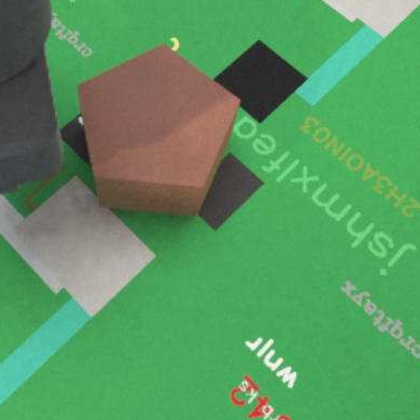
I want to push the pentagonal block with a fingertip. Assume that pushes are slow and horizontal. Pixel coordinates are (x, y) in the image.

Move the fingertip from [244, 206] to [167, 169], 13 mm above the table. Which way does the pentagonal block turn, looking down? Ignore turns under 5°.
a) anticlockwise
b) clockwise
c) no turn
b

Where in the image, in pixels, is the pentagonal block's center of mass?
[155, 134]

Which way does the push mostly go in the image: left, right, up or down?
left
